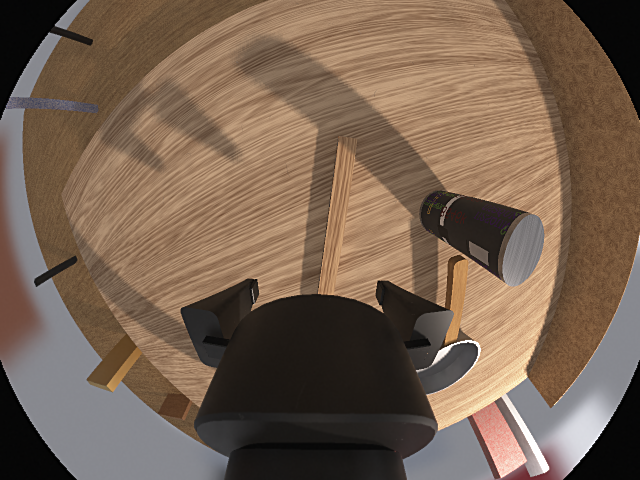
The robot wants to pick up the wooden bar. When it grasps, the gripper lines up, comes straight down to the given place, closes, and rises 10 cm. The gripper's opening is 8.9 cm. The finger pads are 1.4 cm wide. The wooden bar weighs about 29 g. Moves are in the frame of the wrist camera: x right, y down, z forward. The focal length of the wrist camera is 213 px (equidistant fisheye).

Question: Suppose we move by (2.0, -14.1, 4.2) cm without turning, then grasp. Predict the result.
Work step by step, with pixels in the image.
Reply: Open fingertips: (293, 134) and (380, 138)
Their height above the table: 0.4 cm
Way in: clear.
The fingers overlap it by 0.9 cm from their tips.
Width at the pads: 1.7 cm
Once gripped, the pads press on it head-on.
Weight: about 29 g
Center of mass: (334, 232), 9.8 cm horizontally from the middle of where it's gripped
The pads can hold that.
Answer: It's held firmly, and lifts cleanly.

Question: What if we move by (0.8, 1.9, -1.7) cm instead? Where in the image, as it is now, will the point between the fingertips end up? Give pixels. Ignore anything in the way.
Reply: (328, 321)

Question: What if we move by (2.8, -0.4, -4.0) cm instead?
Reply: (367, 297)

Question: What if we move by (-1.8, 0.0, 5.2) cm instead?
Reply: (299, 276)
